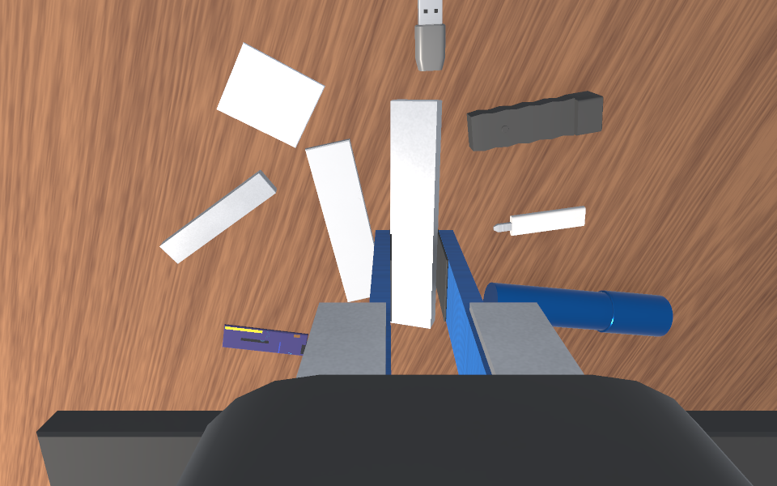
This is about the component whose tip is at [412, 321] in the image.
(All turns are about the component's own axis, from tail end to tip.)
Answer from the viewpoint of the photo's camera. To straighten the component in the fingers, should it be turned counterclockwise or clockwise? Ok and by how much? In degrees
Counterclockwise, 19°
